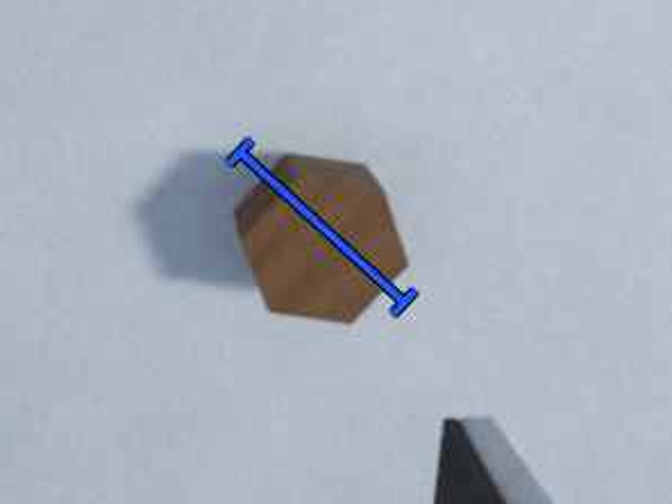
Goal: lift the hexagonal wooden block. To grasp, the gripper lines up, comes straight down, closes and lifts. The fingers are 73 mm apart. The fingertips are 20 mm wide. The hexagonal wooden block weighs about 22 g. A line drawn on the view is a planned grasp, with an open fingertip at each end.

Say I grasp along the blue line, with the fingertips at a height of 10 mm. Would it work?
Yes.
